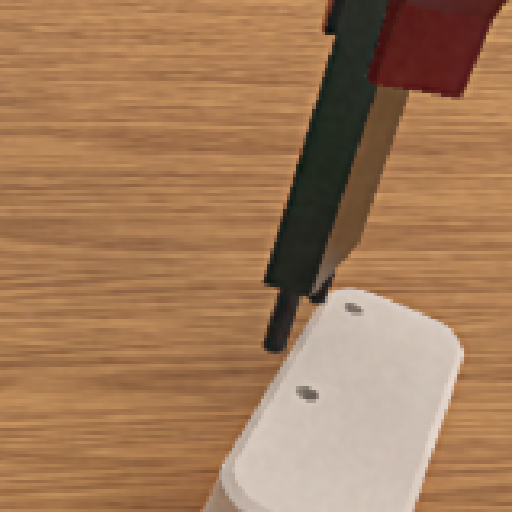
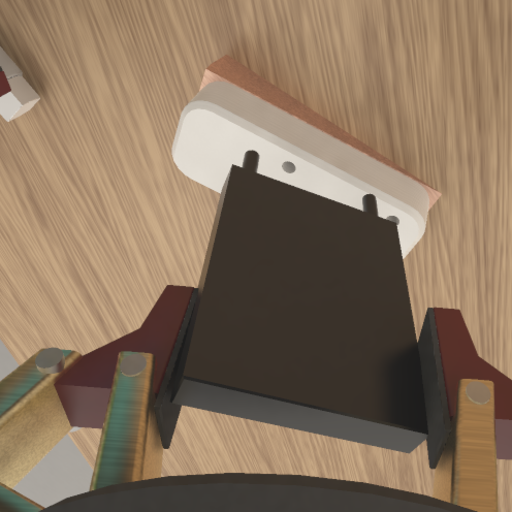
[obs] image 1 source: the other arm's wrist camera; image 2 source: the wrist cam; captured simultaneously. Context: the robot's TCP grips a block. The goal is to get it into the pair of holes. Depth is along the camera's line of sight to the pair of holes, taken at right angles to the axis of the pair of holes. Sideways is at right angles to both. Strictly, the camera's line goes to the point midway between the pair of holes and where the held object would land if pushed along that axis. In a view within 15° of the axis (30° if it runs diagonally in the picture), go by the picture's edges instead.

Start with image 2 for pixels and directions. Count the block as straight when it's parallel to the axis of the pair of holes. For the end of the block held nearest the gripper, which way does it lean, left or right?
right
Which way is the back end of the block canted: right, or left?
It's canted right.
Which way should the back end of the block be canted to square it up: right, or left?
It should be canted left.
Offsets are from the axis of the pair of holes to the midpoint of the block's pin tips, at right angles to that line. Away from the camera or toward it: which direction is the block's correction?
Away from the camera.
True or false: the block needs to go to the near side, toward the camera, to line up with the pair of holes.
False
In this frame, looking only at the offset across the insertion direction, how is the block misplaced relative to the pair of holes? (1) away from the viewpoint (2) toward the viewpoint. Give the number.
2
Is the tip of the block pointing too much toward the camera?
No
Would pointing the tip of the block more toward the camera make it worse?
No
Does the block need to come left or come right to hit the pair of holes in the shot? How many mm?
Right, 10.7 mm
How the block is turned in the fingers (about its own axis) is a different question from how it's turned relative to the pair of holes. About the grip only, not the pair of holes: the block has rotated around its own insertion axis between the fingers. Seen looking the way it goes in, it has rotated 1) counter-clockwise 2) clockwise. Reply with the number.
2
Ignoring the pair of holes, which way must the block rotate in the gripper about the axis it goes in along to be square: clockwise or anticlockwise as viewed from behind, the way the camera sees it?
anticlockwise
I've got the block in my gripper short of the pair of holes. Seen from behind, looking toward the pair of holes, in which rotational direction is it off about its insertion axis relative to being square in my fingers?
Clockwise
